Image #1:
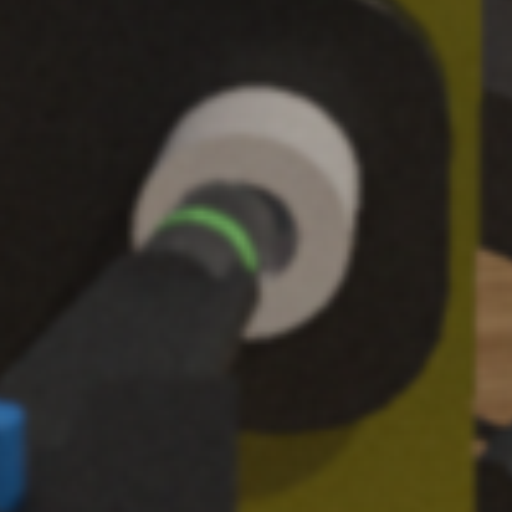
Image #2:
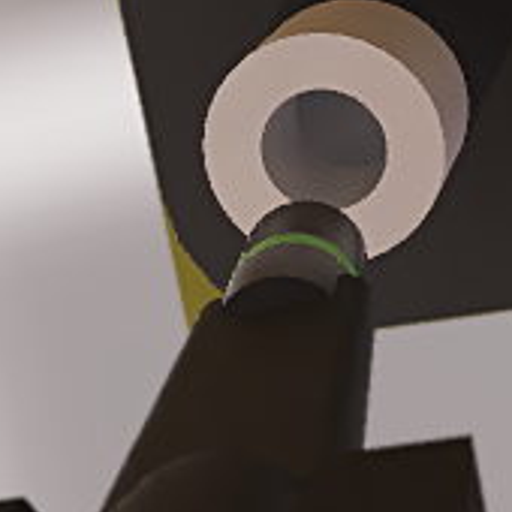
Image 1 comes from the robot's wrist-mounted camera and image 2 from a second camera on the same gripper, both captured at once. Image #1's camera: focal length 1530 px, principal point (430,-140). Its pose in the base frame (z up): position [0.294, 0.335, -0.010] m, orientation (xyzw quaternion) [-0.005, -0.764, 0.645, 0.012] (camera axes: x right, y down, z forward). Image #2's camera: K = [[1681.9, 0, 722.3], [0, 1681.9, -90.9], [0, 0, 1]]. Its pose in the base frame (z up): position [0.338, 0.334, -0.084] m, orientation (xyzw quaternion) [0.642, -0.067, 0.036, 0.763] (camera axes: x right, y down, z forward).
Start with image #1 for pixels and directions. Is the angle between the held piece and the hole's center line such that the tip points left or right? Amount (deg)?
7.7° right
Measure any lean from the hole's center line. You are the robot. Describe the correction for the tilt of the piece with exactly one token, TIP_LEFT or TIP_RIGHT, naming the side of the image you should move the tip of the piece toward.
TIP_LEFT
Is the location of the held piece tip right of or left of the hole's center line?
Left
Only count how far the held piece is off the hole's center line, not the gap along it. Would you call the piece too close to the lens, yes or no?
Yes
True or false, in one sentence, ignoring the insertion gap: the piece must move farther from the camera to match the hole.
True, it must move farther from the camera.
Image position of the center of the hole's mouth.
(242,236)
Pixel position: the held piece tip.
(224,230)
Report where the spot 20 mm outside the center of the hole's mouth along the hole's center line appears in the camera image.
(199,376)
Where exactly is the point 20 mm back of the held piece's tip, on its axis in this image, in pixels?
(122,373)
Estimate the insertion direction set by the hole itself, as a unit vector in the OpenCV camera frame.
[0.00, -0.17, 0.99]
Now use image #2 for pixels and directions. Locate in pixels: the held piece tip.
(306,255)
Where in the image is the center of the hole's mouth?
(324,150)
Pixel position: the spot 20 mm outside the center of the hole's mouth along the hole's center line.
(232,269)
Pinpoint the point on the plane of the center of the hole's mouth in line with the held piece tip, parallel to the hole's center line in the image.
(337,208)
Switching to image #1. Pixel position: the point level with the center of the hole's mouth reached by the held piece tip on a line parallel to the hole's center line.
(239,183)
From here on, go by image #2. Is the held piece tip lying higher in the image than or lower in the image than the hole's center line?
Lower
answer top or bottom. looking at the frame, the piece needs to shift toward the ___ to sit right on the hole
top
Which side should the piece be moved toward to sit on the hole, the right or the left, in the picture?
left
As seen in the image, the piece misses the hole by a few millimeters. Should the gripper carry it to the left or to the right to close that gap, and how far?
To the left, 0.7 mm
